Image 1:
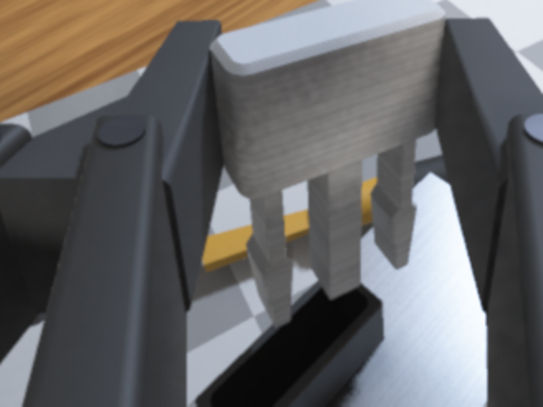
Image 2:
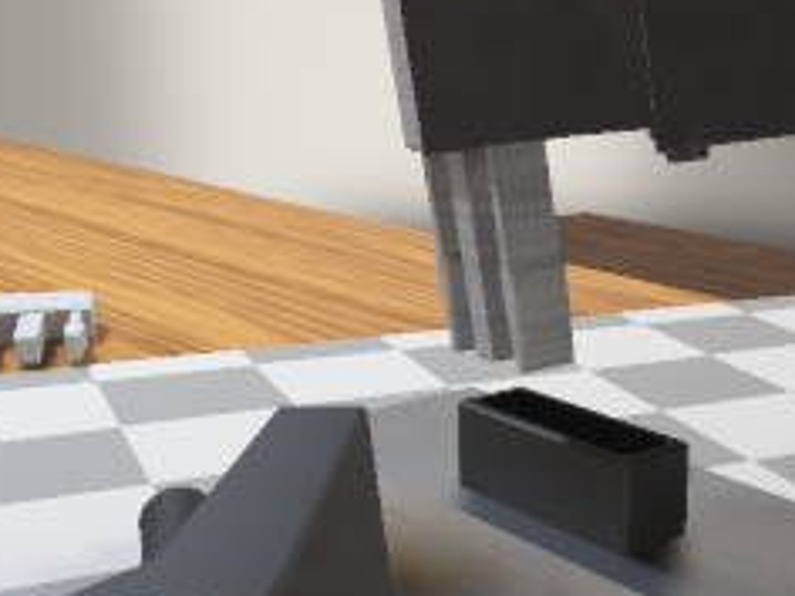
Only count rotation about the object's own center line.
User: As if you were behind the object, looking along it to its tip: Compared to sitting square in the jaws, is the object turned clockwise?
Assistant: No
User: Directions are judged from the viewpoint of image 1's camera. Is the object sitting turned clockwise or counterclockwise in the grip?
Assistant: Counterclockwise
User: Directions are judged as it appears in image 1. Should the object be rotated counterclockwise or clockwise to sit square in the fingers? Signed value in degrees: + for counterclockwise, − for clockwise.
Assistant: -29
